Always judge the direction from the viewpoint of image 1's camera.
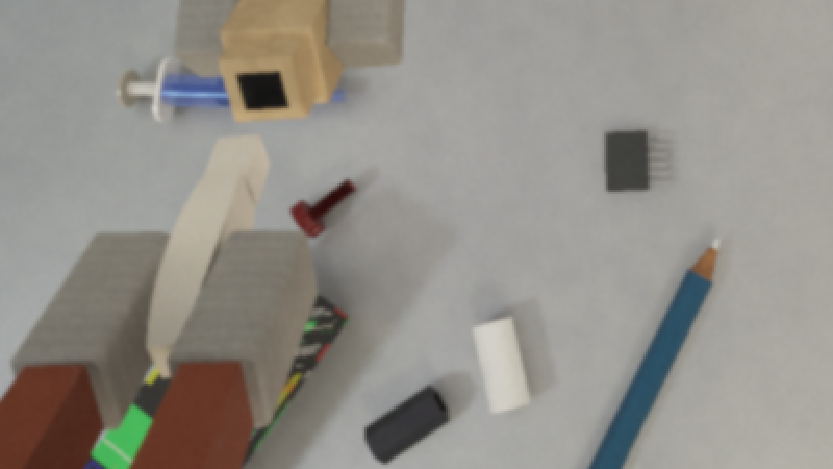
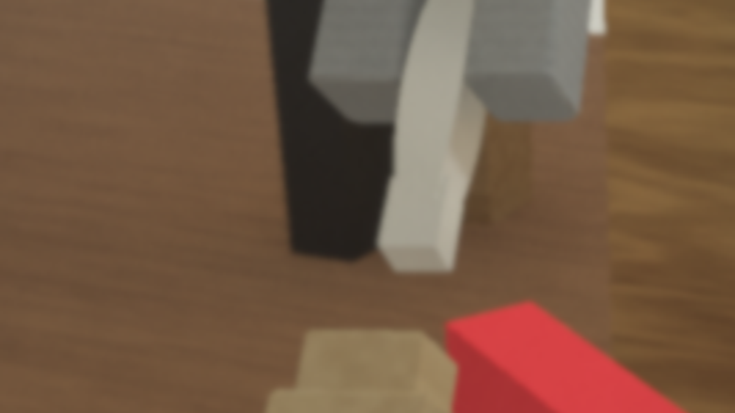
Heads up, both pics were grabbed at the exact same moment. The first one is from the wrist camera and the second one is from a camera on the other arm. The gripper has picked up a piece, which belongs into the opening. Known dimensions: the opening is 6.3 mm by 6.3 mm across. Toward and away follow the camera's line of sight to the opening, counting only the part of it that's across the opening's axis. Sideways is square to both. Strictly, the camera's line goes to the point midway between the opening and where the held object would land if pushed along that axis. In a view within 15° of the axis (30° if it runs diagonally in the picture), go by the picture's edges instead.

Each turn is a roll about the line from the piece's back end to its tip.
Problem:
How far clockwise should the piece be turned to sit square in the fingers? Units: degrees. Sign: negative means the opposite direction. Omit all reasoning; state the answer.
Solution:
4
